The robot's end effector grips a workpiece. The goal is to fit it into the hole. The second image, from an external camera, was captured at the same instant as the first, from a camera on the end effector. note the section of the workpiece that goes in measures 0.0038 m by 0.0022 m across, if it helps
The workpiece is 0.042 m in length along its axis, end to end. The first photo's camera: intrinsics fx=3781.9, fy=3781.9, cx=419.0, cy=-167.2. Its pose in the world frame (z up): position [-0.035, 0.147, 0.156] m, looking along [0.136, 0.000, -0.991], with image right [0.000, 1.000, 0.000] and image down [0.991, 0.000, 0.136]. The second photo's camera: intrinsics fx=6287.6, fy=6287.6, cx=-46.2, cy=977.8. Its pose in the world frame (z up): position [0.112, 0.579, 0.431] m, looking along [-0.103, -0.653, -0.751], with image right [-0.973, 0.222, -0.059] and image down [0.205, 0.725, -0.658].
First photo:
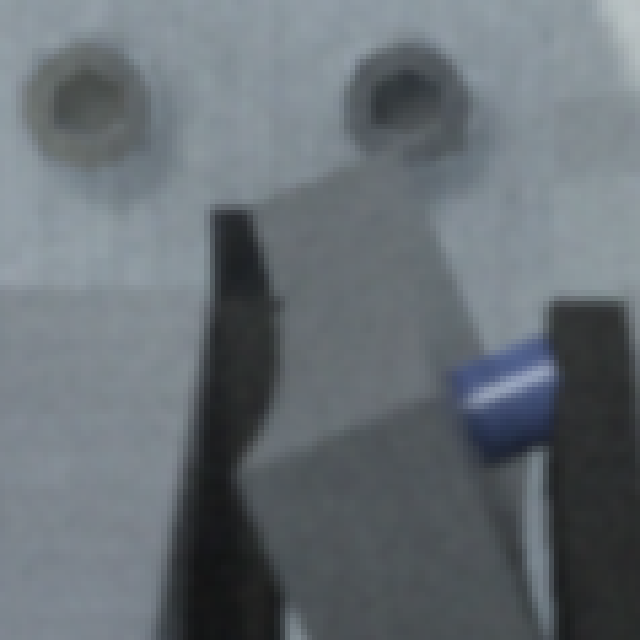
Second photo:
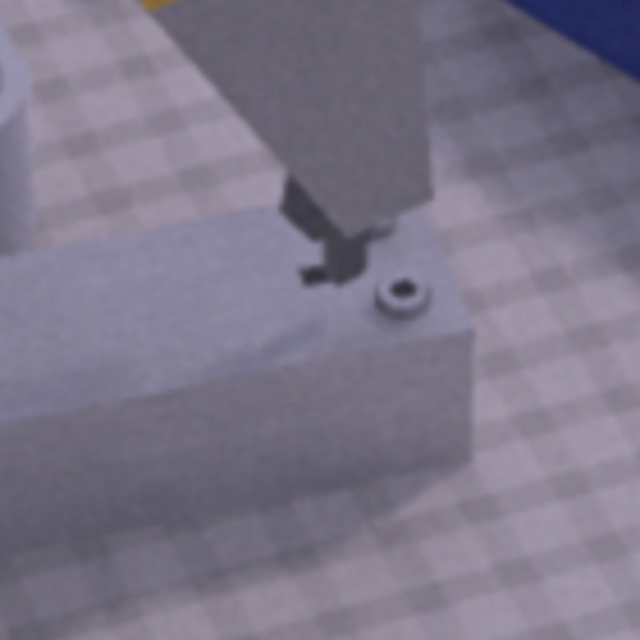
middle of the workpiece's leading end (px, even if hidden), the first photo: (383, 268)
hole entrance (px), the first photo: (246, 265)
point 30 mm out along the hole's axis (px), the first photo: (200, 517)
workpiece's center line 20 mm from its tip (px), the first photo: (399, 414)
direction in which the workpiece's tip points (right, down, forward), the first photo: [-0.03, -0.11, 0.99]
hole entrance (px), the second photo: (322, 273)
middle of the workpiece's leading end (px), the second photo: (344, 277)
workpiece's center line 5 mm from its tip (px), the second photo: (345, 239)
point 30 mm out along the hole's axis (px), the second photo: (318, 34)
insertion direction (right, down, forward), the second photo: [0.06, 0.66, 0.75]
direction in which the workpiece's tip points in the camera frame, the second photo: [0.03, 0.64, 0.77]
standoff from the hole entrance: 3.8 mm
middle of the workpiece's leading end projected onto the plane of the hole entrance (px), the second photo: (345, 307)
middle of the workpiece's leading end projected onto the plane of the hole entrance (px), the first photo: (384, 243)
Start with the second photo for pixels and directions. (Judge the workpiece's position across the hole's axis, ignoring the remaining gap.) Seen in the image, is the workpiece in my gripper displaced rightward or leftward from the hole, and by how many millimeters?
Rightward, 2.1 mm
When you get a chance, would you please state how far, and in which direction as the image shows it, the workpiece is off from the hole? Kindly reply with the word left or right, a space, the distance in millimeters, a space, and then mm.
right 2.1 mm
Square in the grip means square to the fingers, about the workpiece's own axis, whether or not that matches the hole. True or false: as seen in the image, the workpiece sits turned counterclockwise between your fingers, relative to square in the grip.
True
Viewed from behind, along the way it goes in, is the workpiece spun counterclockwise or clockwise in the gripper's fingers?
counterclockwise
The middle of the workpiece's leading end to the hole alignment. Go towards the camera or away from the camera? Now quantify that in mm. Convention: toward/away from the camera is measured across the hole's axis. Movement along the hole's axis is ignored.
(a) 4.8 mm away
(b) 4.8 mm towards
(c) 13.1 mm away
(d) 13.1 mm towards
a
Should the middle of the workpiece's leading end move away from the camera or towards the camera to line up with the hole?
away
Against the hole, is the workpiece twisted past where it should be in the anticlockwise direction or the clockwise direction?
anticlockwise
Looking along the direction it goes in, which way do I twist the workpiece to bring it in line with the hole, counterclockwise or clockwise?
Twist it 22.2° clockwise.
